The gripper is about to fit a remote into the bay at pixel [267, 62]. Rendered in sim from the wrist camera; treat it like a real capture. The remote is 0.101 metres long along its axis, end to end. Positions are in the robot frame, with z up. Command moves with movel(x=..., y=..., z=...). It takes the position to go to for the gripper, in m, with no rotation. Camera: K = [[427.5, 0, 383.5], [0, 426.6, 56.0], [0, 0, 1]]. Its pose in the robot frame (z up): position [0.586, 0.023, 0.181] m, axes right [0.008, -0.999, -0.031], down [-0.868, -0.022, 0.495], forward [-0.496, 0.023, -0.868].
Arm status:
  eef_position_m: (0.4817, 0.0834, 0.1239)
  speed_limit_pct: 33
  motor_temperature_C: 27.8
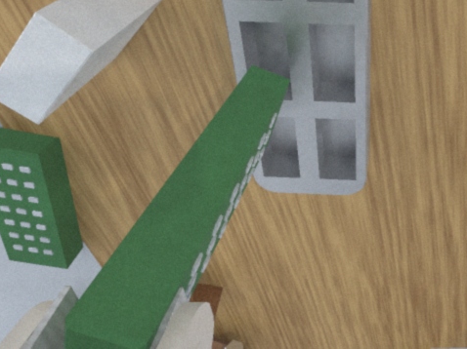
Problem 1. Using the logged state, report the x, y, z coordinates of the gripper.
(0.4817, 0.0834, 0.1239)
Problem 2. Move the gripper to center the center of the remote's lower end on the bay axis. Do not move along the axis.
movel(x=0.4948, y=0.0826, z=0.1239)
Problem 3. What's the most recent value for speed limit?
33%
